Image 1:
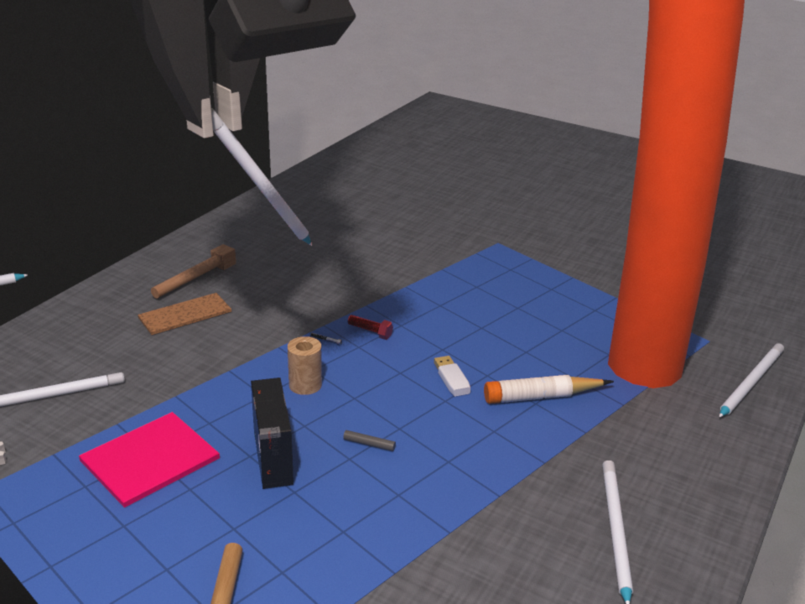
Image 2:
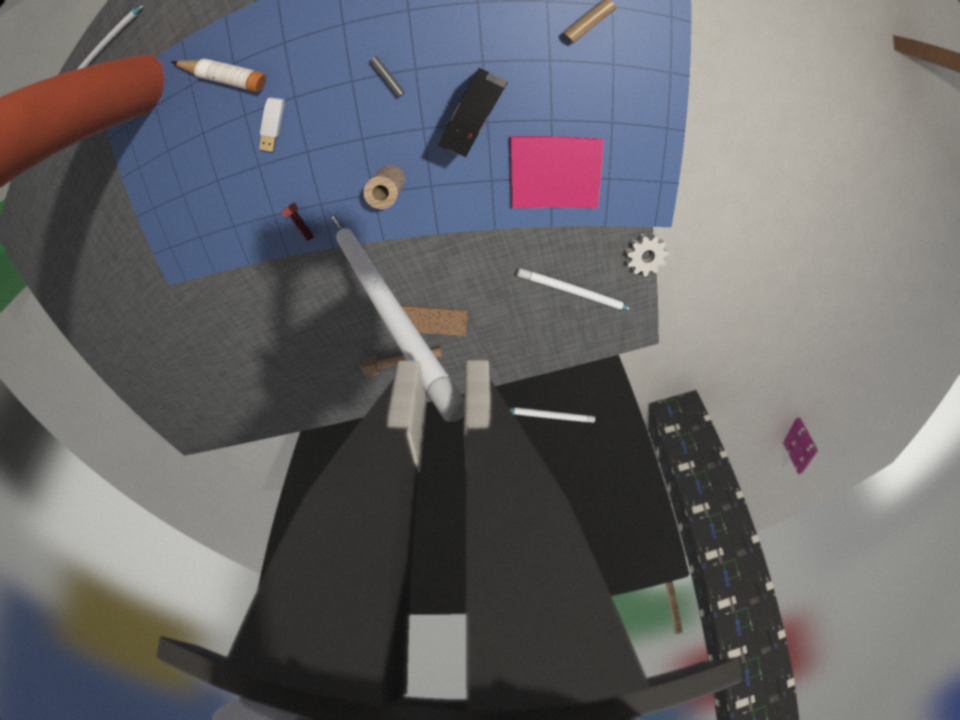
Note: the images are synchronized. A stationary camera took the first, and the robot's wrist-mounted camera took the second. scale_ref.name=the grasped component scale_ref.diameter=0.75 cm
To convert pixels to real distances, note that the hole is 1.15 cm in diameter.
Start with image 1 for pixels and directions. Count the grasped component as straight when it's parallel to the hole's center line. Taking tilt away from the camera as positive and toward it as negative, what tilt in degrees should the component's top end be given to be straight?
+12°
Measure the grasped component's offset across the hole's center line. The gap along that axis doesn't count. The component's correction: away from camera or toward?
Away from the camera.
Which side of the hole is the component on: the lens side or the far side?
the lens side
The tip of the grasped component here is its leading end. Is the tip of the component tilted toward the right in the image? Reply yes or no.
yes
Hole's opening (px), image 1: (304, 345)
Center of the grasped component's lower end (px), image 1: (311, 245)
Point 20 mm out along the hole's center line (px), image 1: (303, 321)
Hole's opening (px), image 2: (380, 193)
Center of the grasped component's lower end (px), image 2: (338, 226)
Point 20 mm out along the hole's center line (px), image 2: (373, 202)
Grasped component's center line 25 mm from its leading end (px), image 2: (353, 251)
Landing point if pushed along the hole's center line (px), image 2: (378, 178)
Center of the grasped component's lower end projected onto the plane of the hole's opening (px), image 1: (313, 352)
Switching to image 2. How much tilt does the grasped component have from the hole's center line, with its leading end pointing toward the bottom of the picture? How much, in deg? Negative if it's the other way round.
-8
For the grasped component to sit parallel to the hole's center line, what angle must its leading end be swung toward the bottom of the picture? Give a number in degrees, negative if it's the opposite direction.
8
